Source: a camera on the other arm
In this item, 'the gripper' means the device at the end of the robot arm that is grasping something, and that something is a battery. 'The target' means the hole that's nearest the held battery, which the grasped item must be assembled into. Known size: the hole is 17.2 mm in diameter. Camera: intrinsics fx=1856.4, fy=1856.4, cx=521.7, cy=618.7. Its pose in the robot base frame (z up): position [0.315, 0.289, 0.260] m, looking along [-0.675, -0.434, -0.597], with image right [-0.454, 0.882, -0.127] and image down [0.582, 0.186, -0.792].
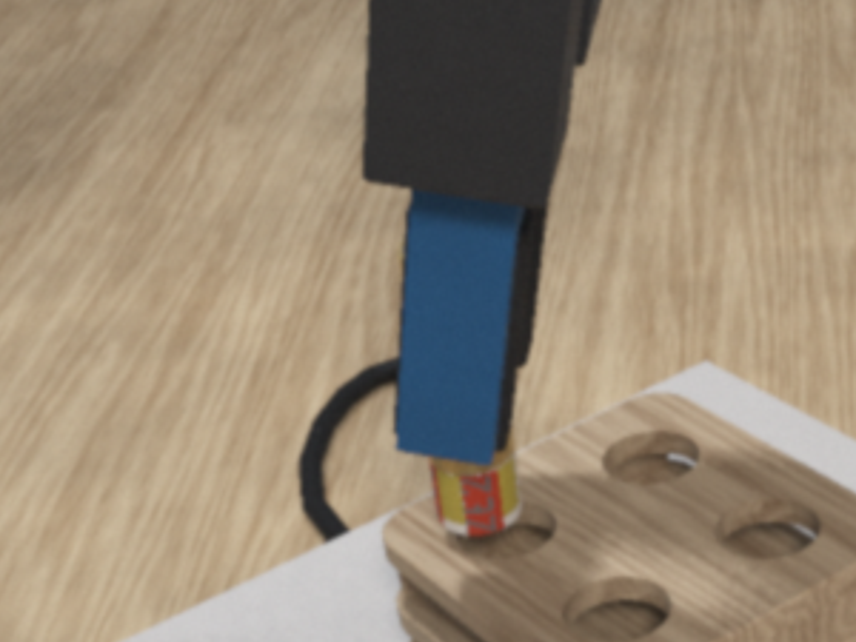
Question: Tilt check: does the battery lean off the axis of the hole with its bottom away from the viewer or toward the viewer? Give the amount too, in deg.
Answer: 4 degrees away
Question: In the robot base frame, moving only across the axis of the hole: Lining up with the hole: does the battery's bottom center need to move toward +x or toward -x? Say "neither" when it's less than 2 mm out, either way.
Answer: neither
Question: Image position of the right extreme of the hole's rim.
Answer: x=556, y=521
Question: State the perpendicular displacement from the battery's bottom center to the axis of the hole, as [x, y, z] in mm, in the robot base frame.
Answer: [-1.3, 3.8, 0.0]
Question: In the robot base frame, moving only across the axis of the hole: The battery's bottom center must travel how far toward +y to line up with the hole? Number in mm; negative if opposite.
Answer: 3.8
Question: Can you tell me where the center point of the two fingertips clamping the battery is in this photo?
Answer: x=465, y=386
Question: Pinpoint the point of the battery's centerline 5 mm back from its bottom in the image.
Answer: x=476, y=486
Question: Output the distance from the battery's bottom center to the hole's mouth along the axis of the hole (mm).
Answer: 4.0
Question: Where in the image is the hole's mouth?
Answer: x=506, y=529
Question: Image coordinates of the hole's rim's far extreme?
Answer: x=501, y=502
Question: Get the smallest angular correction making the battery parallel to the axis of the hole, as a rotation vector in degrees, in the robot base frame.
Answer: [4, -2, 0]
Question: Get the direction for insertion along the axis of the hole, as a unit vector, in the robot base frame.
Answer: [0.00, 0.00, -1.00]
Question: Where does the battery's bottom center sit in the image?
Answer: x=479, y=510
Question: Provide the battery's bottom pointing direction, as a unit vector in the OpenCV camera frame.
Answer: [0.09, 0.76, 0.65]
